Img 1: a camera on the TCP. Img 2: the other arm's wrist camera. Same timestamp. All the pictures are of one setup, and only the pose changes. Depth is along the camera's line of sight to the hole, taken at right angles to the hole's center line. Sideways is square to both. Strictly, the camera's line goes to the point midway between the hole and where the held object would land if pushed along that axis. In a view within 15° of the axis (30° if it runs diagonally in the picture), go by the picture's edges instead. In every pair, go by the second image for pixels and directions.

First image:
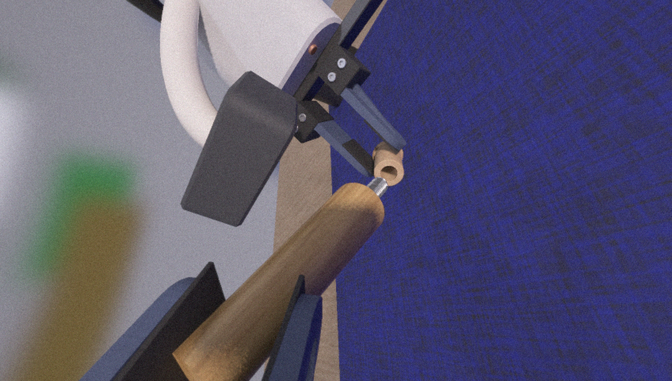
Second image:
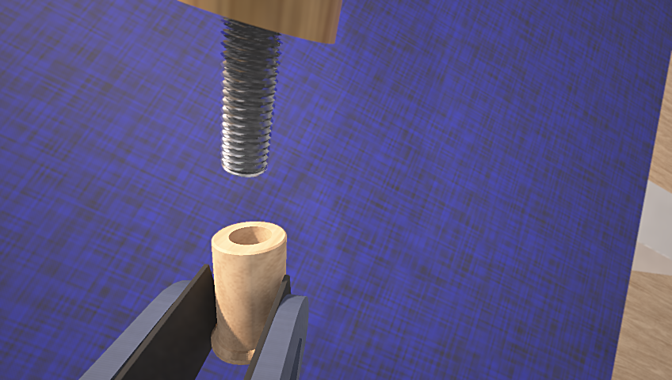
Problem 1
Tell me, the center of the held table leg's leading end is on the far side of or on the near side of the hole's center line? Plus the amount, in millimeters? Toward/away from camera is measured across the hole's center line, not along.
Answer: Near side, 5.0 mm
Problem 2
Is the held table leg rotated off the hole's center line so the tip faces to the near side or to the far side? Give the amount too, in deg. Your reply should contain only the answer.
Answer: Far side, 21°
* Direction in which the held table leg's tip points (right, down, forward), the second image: [-0.27, 0.79, 0.55]

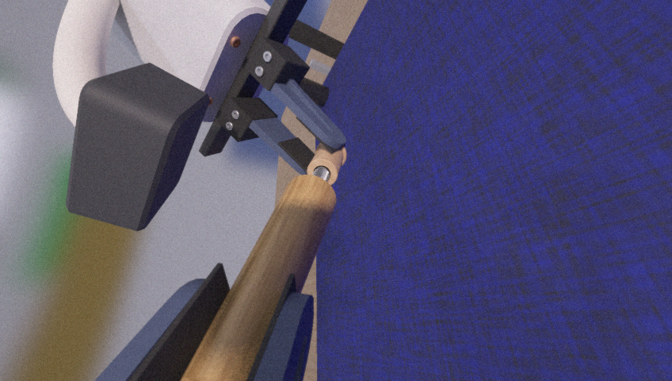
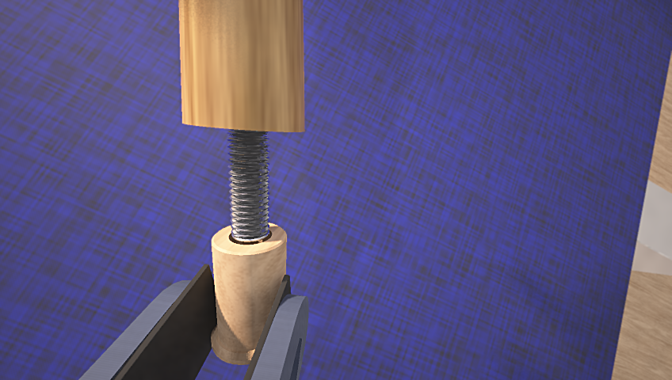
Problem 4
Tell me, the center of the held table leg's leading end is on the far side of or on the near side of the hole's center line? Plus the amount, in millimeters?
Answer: 0.0 mm
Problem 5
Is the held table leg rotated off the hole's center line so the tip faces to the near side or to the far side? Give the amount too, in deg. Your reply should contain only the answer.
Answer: 0°
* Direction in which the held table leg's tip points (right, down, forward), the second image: [-0.08, 0.96, 0.28]

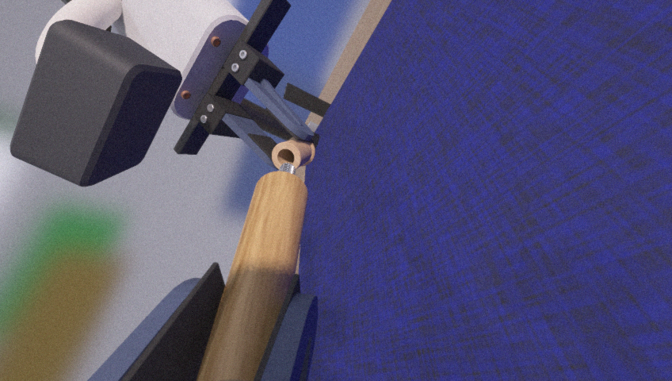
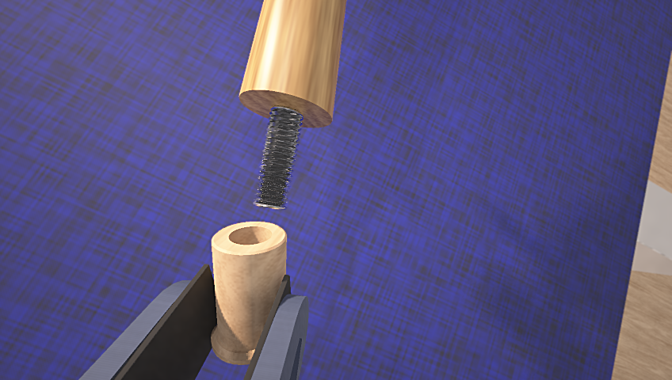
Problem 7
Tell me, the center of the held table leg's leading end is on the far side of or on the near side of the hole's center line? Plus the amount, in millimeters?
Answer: Far side, 3.8 mm
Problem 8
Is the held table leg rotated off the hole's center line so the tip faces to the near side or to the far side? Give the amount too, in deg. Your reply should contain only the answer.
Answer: Near side, 16°
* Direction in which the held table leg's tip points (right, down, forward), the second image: [-0.17, 0.98, -0.04]

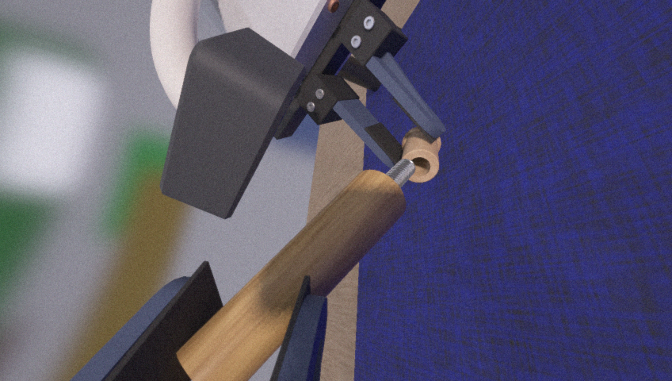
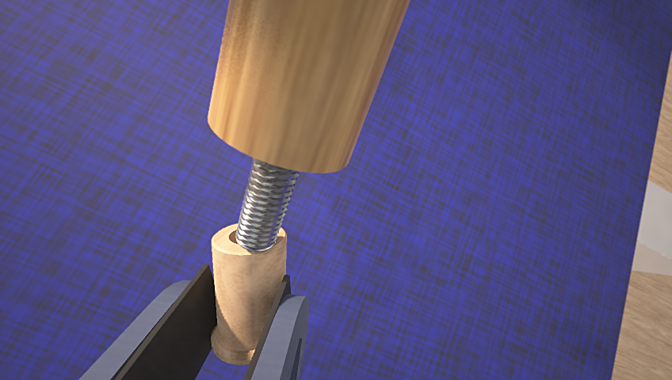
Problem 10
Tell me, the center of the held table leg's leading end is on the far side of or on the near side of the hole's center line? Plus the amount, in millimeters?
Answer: Near side, 4.7 mm
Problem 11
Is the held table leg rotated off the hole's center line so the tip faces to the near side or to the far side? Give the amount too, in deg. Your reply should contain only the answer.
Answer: Far side, 19°
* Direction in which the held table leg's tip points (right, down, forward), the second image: [-0.37, 0.80, 0.48]
